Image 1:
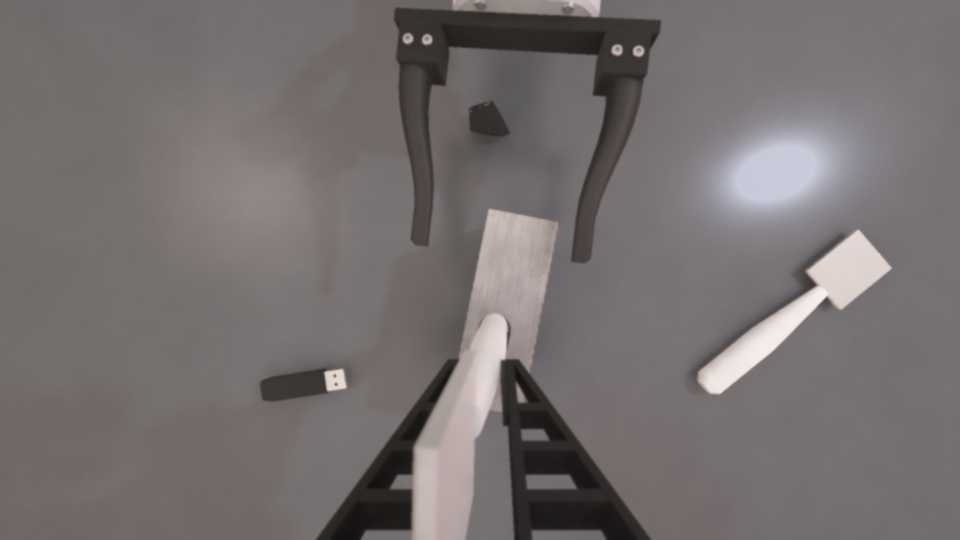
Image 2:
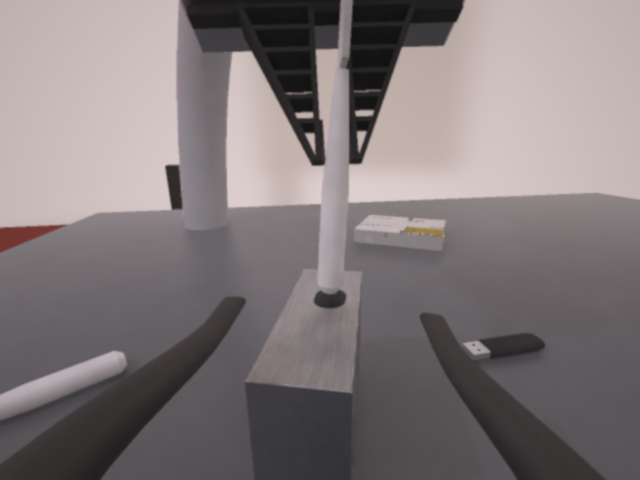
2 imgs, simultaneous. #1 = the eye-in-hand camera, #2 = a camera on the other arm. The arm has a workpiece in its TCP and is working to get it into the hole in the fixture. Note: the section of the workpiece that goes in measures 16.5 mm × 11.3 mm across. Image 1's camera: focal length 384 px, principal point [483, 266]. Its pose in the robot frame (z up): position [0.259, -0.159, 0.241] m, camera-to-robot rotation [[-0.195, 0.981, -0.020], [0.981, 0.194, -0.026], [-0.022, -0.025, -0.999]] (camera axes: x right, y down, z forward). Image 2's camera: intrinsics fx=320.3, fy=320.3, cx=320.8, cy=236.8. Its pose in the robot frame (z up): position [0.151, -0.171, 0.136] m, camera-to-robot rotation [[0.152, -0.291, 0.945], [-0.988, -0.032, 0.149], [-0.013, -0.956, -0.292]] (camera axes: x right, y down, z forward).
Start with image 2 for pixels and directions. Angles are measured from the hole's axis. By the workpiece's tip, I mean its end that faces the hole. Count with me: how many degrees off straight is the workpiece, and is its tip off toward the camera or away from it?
4 degrees, toward the camera.

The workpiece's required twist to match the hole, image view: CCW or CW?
CW

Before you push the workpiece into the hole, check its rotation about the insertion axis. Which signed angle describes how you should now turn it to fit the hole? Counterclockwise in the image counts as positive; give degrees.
-9°

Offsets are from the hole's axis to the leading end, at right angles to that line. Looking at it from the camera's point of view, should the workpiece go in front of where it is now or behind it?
behind

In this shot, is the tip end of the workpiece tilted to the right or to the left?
It's tilted to the left.

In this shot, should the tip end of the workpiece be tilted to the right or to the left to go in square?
It should be tilted to the right.
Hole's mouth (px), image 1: [493, 335]
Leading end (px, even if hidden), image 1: [494, 330]
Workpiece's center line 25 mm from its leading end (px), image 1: [490, 344]
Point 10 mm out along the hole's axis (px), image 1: [493, 339]
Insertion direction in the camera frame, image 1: [0.02, 0.02, 1.00]
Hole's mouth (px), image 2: [330, 297]
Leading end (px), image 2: [329, 289]
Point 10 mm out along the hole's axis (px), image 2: [330, 278]
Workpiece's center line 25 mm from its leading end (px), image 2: [332, 236]
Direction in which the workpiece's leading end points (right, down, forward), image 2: [-0.05, 0.97, 0.23]
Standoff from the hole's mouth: 6 mm
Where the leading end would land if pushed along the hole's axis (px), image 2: [329, 301]
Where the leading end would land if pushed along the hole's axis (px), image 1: [494, 328]

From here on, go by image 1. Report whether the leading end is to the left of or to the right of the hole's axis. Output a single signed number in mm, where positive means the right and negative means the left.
1

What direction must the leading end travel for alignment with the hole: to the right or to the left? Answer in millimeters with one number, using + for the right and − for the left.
-1
